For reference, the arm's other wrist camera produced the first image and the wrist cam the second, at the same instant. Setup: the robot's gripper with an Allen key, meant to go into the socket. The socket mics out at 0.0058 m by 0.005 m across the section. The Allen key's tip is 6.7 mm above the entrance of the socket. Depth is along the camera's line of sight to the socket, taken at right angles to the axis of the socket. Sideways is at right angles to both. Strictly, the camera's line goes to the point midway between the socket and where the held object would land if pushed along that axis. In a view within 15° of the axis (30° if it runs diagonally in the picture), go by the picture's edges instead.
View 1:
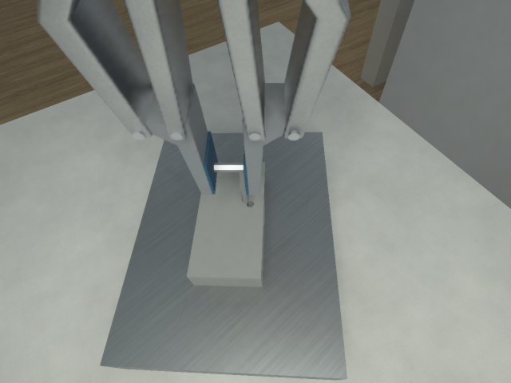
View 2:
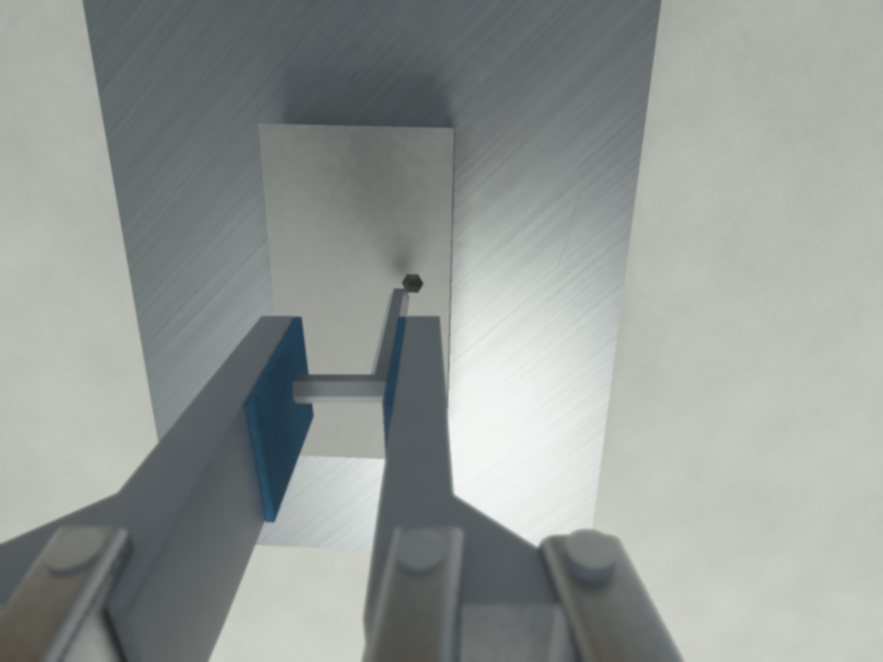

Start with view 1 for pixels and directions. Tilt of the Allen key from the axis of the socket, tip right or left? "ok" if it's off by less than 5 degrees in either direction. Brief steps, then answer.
Tip at [245, 200]
30 mm back along its center line: [242, 178]
If it were straight, that would be at [240, 174]
The difference has a component of 1.2 px right
At about 1.69 px/mm, that's 1.2 / 1.69 = 0.7 mm
Its rear end leans asin(0.7 / 30) = 1° that way, so its tip points left
So: ok
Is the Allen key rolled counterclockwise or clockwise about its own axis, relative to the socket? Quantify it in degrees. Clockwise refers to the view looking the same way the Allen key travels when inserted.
counterclockwise, 1 degree
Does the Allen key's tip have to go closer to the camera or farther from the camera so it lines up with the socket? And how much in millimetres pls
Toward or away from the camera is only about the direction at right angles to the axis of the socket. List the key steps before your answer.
View 1: tip at [245, 200], socket at [250, 204]
View 2: tip at [399, 296], socket at [412, 283]
Let g be the gap along the axis, d the offset away from view 1's camera, and s the offset to the right in view 1
s ≈ -2.7 mm
In view 1 it looks 2.7 mm out along the axis: 0.52 g + 0.86 d + 0.01 s = 2.7
In view 2 it looks 4.0 mm out along the axis: 0.28 g - 0.82 d - 0.5 s = 4.0
Solving: g = 6.8 mm, d = -0.9 mm
So: farther, 0.9 mm
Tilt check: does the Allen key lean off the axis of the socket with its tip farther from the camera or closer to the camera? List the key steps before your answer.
If it were straight, the Allen key would be seen about 32° from end-on
It's seen about 26° from end-on
Its rear end leans 32 - 26 = 6° closer to the camera, so its tip points farther from the camera
So: farther
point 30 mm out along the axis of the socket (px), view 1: [246, 179]
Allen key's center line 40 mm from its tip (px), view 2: [383, 381]
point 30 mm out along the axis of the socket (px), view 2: [398, 321]
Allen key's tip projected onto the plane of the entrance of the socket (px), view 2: [402, 288]
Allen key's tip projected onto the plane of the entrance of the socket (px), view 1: [246, 205]
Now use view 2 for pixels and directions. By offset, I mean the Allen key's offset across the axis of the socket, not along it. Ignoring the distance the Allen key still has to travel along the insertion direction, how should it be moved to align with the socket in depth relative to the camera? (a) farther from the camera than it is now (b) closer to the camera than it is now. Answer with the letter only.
b
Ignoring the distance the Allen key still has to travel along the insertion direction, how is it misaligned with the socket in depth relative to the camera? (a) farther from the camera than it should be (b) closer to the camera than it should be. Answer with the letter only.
a
